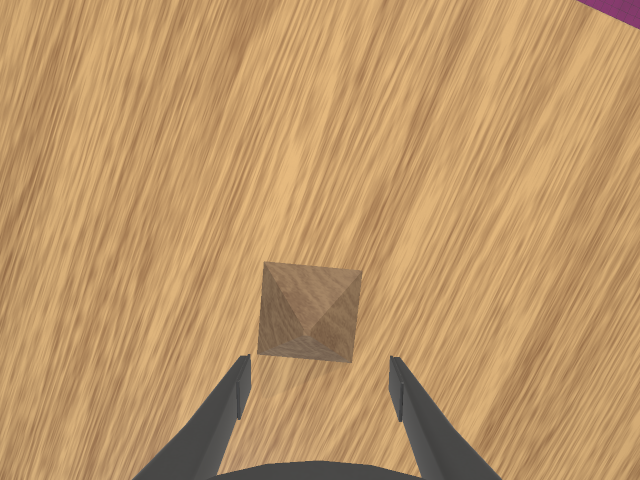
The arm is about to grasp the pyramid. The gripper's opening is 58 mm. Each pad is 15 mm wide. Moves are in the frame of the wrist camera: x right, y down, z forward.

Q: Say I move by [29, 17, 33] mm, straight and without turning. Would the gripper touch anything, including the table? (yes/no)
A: no

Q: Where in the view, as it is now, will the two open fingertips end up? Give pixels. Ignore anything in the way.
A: [319, 382] and [433, 384]

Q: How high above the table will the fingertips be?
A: 23 mm

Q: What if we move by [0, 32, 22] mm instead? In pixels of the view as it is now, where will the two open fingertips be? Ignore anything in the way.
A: [259, 421] and [380, 423]

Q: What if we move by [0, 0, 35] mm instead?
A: [263, 347] and [376, 348]
